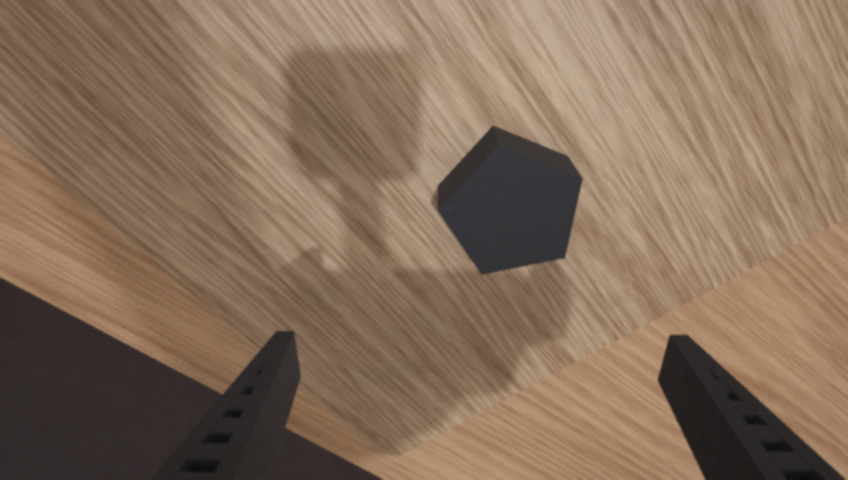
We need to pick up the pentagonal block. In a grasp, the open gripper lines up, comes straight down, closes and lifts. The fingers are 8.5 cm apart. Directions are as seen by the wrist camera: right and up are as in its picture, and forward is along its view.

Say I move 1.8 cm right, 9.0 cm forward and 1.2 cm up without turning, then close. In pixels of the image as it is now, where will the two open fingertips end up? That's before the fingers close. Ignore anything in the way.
[395, 277] and [606, 279]

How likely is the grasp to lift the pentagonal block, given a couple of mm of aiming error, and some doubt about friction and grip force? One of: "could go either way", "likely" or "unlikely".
unlikely
